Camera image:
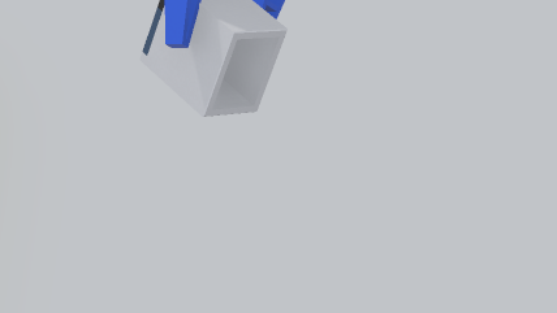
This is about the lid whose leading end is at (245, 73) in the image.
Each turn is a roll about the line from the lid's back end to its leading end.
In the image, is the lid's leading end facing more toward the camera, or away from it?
toward

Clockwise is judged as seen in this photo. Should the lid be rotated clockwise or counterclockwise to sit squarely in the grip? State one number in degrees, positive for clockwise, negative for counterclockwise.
25

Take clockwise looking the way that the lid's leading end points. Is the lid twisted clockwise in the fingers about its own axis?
yes
